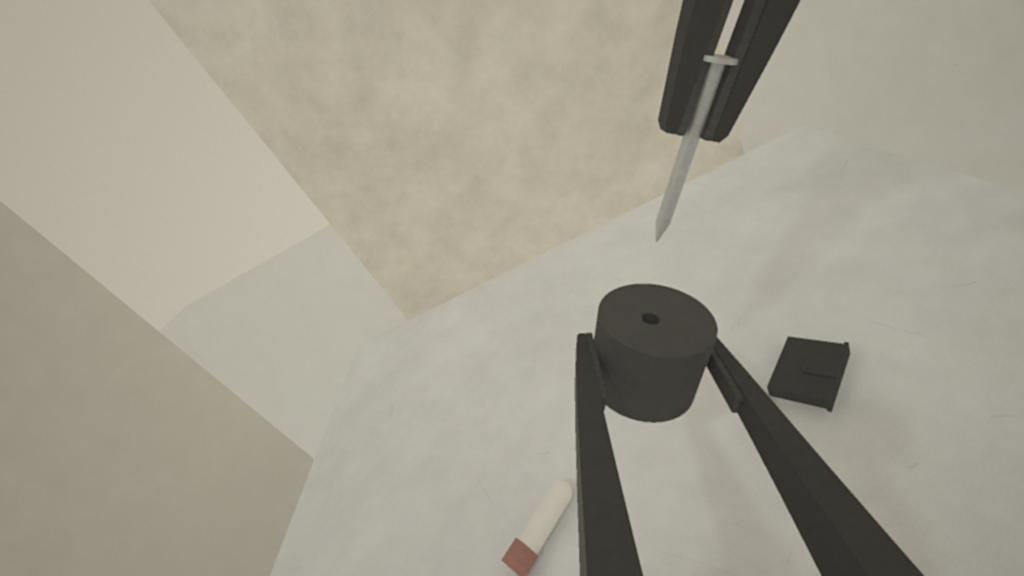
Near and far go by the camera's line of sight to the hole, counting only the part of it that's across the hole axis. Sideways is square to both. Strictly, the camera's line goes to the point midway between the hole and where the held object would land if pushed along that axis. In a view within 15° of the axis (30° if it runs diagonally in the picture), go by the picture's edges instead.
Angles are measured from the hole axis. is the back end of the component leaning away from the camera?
yes

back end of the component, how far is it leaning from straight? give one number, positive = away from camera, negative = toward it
+3°

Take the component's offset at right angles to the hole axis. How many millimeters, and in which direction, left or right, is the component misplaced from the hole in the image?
3.2 mm, left

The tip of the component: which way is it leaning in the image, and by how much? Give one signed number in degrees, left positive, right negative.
5°

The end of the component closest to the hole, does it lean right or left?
It leans left.
